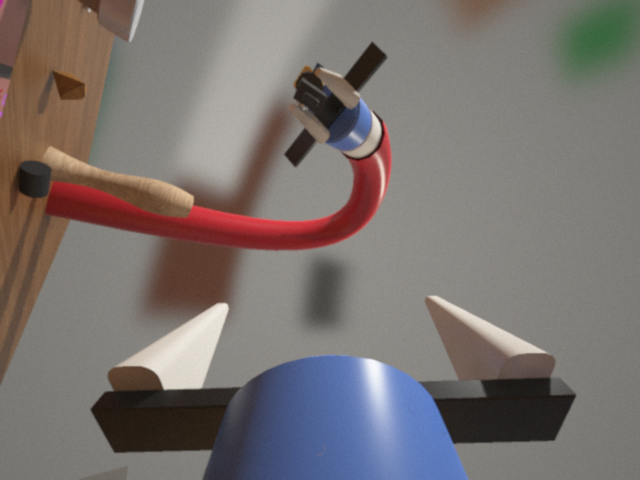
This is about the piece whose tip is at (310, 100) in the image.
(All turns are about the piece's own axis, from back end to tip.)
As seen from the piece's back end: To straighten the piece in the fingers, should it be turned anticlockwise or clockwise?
Anticlockwise
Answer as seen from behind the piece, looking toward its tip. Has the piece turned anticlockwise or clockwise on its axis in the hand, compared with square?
Clockwise
